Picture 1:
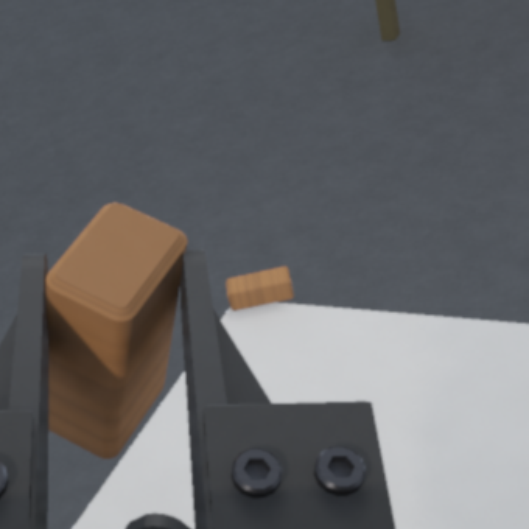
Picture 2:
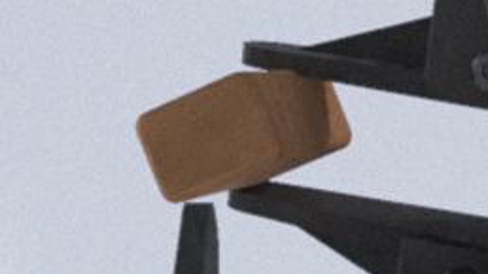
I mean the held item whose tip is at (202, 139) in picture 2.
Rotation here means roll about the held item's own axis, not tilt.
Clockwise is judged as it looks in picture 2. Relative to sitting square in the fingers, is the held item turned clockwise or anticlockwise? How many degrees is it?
Anticlockwise, 31 degrees
